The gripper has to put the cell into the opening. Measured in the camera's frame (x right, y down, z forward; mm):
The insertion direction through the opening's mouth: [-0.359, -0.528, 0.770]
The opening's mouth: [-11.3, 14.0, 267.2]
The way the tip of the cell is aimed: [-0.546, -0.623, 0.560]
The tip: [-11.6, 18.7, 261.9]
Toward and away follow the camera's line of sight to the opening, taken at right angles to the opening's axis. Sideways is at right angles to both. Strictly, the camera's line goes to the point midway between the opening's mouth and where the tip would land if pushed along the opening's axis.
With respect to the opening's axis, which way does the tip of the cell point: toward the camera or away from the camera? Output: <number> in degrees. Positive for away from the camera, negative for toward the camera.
-15

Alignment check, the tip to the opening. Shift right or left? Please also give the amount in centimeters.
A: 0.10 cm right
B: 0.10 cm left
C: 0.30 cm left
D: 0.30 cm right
D

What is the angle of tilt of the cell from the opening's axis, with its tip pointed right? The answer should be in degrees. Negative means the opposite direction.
-7
